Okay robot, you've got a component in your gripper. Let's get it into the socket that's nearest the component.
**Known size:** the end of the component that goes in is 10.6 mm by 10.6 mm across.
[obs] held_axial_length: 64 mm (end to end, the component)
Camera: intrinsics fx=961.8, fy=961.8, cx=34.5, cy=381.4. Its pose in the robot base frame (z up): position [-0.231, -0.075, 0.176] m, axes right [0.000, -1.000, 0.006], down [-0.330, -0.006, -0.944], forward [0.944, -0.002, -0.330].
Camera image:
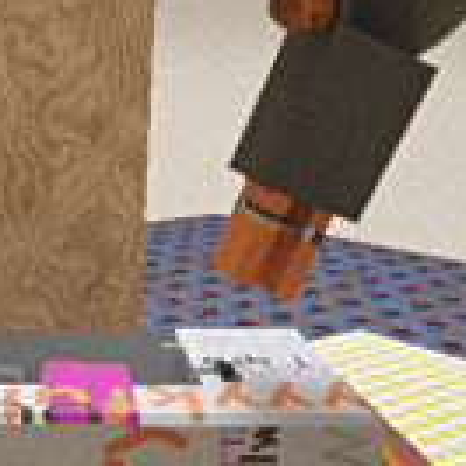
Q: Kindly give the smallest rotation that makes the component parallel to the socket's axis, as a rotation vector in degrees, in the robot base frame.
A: [-21, 1, 0]
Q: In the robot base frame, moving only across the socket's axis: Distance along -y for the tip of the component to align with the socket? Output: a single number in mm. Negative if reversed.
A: -6.4
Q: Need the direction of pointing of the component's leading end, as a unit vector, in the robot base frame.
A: [0.01, 0.36, -0.93]
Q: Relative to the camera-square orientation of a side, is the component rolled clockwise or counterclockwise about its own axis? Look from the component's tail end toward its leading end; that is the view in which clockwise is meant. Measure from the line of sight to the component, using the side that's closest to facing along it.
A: counterclockwise
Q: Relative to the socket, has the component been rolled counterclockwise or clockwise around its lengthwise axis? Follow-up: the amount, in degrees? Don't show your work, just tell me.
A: 9° counterclockwise
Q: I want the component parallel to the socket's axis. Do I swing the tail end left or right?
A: left
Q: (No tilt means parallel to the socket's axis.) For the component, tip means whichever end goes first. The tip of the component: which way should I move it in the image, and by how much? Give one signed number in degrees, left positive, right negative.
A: -21°
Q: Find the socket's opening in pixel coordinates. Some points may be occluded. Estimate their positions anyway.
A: x=203, y=370
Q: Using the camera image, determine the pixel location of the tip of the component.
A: x=248, y=281
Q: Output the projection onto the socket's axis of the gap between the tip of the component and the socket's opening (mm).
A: 14.0
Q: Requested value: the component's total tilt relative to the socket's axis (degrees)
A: 21
